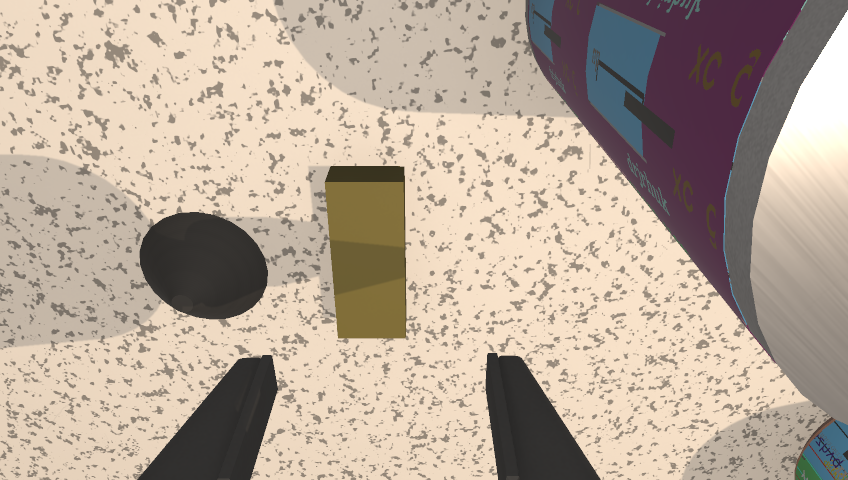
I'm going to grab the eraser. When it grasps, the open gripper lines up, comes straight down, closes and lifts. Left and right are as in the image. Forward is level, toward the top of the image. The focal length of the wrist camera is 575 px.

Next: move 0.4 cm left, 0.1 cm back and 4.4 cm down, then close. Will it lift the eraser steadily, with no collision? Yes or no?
No
